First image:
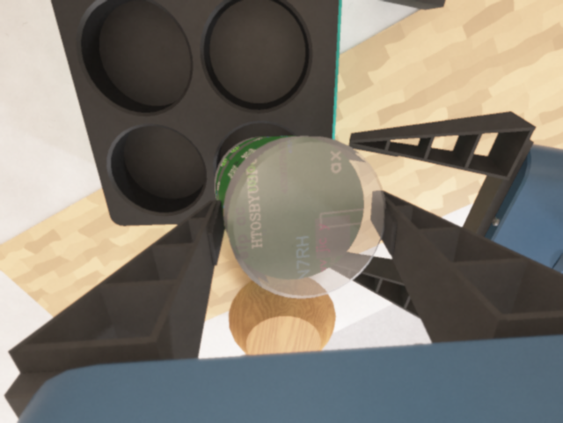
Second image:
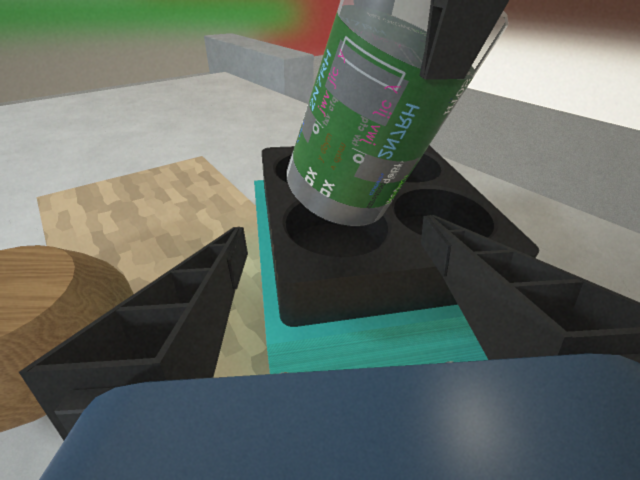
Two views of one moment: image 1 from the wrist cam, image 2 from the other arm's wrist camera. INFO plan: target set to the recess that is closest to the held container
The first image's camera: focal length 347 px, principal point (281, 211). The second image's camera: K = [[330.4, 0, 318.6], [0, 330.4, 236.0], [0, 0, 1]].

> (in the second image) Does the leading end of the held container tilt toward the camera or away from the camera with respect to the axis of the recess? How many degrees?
away, 7°
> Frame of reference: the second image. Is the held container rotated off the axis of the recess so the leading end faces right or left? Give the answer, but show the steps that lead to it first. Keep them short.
Leading end at (337, 188)
50 mm back along its center line: (372, 114)
If it were straight, that would be at (343, 103)
The difference has a component of 28.8 px right
At about 1.98 px/mm, that's 28.8 / 1.98 = 14.5 mm
Its tail end leans asin(14.5 / 50) = 17° that way, so its leading end points left
Answer: left
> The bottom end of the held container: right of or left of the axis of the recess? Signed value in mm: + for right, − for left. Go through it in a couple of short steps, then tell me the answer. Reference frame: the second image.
Leading end at (337, 188), recess at (337, 220)
Gap along the axis ≈ 24.4 mm
Pushed straight in, it lands at (334, 221)
Its miss has a component of 2.6 px left
Scale that way ≈ 1.53 px/mm
Offset = 2.6 / 1.53 = 1.7 mm
Answer: -1.7
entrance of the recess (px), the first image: (262, 169)
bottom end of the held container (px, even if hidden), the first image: (262, 185)
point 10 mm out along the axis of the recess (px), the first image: (261, 174)
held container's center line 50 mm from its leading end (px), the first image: (279, 197)
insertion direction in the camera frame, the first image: [-0.04, -0.45, 0.89]
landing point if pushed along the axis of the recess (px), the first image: (262, 172)
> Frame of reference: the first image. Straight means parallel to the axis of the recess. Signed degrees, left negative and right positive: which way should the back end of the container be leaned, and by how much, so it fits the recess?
-10°
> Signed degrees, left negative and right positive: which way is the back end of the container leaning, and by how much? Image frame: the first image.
+10°
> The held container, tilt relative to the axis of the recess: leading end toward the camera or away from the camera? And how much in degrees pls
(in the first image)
away, 15°
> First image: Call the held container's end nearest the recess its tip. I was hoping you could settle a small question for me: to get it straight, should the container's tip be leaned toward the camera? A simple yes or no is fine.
Yes
